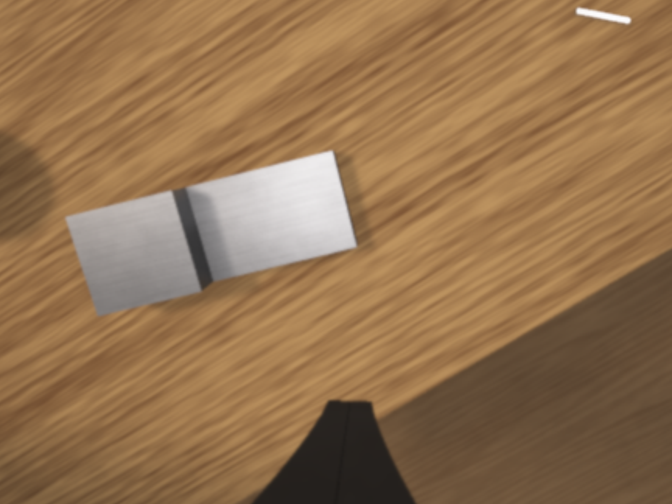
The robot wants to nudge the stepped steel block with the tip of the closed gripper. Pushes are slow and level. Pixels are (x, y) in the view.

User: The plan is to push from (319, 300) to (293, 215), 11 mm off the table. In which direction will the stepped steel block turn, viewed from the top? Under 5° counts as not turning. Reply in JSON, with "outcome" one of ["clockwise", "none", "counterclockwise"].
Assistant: {"outcome": "counterclockwise"}
